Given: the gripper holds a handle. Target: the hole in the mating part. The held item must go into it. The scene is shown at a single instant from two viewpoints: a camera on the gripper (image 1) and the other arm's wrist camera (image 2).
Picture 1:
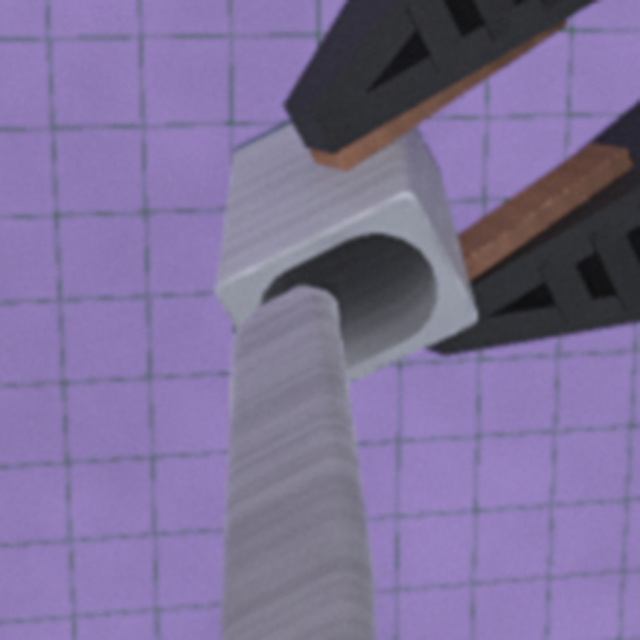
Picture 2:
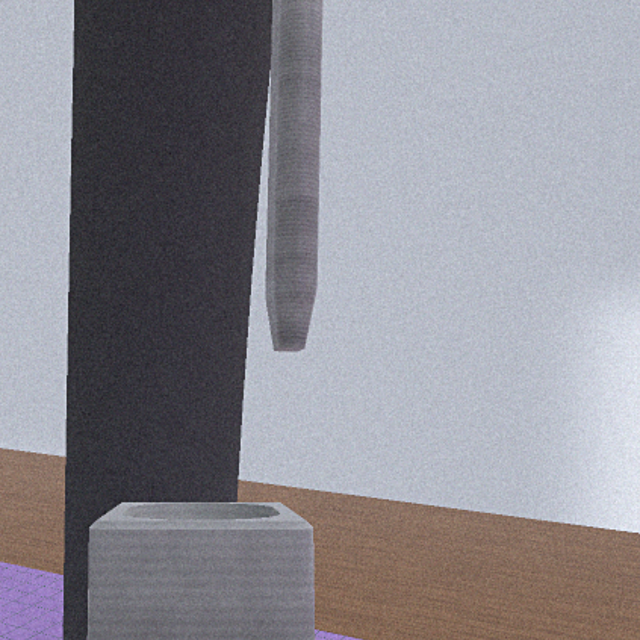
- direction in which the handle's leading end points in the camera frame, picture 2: [-0.03, 1.00, -0.08]
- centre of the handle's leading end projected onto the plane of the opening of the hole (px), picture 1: [285, 253]

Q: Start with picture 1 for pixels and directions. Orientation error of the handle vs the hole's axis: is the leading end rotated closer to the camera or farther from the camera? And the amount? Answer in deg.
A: farther, 3°

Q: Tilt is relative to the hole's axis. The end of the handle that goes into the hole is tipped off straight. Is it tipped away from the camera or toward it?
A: away
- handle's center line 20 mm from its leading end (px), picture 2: [295, 77]
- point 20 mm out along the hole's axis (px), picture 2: [201, 219]
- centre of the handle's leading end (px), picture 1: [284, 307]
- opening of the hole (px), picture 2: [201, 510]
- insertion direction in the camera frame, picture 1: [-0.04, -0.36, 0.93]

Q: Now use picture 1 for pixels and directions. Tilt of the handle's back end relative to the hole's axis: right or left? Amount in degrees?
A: right, 2°
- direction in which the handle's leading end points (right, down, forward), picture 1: [-0.07, -0.31, 0.95]
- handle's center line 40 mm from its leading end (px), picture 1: [296, 579]
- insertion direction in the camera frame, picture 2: [0.00, 0.99, -0.13]

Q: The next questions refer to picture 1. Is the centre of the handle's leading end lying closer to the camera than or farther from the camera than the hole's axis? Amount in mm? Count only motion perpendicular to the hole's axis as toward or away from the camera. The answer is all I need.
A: closer, 4.6 mm

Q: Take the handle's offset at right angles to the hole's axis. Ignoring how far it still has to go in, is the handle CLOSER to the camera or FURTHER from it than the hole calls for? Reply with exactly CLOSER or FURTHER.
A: CLOSER
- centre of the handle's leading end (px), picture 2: [288, 349]
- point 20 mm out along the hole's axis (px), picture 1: [354, 416]
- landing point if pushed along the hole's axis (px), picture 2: [291, 507]
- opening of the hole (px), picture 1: [347, 305]

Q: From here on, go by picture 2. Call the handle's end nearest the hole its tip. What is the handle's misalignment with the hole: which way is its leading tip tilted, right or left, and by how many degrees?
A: Left, 2 degrees

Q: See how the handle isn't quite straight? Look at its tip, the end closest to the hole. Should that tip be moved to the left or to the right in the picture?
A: Right

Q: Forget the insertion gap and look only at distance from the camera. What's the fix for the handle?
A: Move it toward the camera.
